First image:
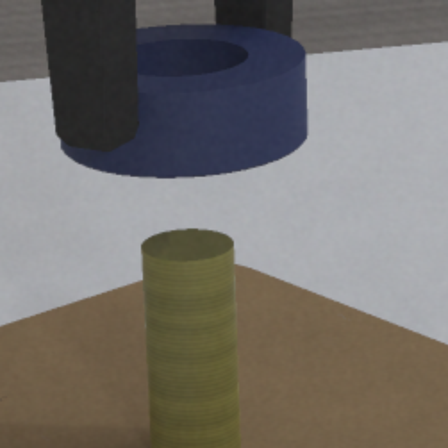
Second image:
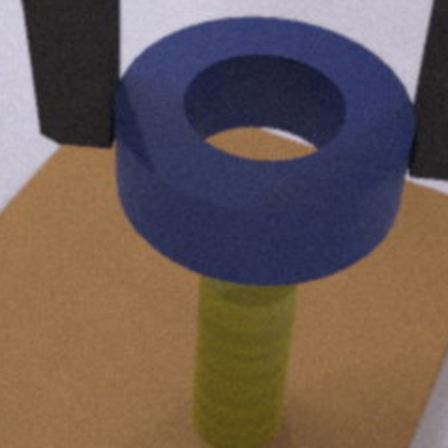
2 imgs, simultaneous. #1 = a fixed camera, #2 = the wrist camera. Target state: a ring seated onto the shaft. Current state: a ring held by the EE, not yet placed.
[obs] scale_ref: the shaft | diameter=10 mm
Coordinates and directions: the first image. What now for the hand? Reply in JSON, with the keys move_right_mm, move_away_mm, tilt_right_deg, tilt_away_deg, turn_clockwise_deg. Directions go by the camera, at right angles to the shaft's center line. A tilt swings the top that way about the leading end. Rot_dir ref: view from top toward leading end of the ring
{"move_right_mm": -0.1, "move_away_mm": 0.1, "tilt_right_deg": 0, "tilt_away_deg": -1, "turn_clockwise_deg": 0}
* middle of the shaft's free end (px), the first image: (187, 244)
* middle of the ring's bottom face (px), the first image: (184, 139)
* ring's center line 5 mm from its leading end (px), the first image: (181, 94)
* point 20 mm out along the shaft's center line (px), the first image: (180, 64)
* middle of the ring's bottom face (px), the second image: (258, 178)
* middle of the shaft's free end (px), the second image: (250, 267)
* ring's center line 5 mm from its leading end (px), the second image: (262, 138)
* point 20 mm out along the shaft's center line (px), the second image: (264, 111)
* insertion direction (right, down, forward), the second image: [-0.05, 0.78, 0.62]
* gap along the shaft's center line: 12 mm
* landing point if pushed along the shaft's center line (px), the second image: (250, 266)
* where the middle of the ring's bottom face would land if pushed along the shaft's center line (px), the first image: (188, 244)
